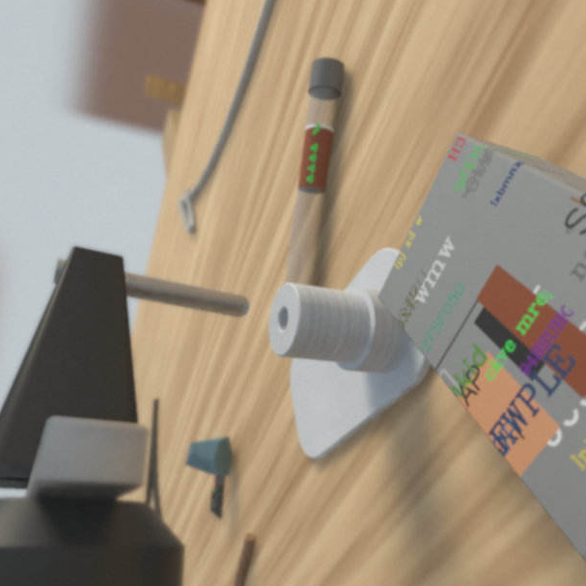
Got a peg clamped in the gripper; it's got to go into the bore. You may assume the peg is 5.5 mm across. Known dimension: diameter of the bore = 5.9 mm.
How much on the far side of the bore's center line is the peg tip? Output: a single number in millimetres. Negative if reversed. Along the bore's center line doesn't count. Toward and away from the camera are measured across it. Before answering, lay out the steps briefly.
Tip at (248, 308), bore at (282, 319)
Gap along the axis ≈ 9.1 mm
Pushed straight in, it lands at (282, 312)
Its miss has a component of 1.4 px farther from the camera
Scale that way ≈ 1.55 px/mm
Offset = 1.4 / 1.55 = 0.9 mm
Final answer: 0.9
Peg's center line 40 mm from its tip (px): (80, 275)
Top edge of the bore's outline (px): (284, 307)
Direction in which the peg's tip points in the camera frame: [0.91, 0.19, 0.37]
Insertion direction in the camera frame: [0.93, 0.13, 0.35]
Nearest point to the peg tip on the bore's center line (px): (248, 315)
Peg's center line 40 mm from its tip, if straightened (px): (78, 286)
